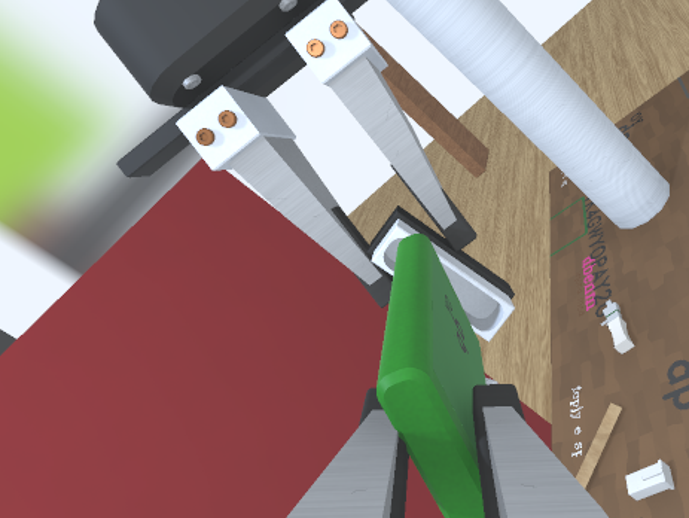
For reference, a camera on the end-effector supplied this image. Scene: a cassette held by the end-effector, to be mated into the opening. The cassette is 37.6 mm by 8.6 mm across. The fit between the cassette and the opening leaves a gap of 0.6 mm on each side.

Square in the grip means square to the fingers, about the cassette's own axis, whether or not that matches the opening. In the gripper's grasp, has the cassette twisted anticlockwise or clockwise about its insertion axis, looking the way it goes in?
Anticlockwise

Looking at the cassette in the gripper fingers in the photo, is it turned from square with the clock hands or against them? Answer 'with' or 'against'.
against

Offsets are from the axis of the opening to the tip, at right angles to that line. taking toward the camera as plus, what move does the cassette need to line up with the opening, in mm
-1.6 mm

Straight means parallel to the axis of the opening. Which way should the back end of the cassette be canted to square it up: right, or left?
It should be canted right.

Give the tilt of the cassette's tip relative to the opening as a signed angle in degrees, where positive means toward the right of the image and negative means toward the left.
+3°

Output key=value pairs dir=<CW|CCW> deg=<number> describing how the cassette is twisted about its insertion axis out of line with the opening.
dir=CW deg=29

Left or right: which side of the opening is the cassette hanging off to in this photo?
left

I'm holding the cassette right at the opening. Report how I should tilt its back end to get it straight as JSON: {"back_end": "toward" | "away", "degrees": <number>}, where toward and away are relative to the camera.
{"back_end": "toward", "degrees": 8}
